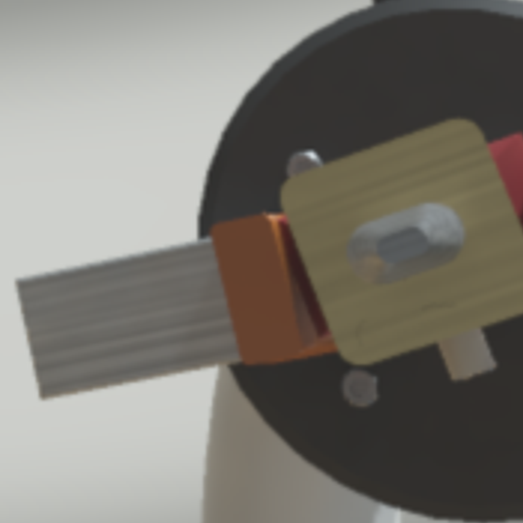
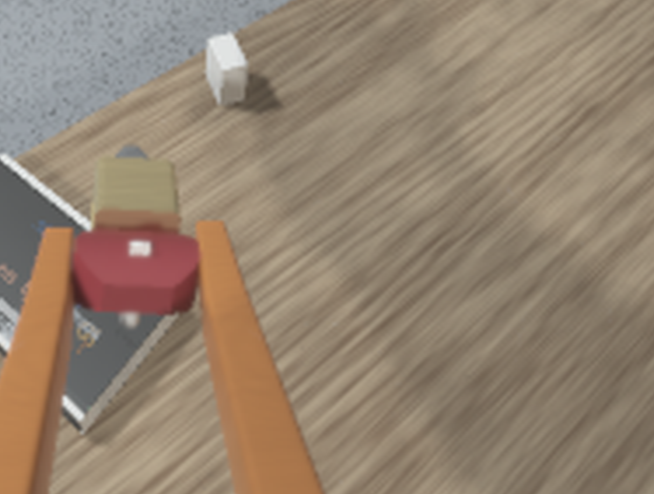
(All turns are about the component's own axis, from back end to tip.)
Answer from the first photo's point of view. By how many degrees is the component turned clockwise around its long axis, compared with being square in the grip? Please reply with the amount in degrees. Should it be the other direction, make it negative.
-7.2

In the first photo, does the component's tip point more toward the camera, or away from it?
toward

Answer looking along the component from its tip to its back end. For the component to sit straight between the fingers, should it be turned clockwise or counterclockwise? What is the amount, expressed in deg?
7.2° clockwise
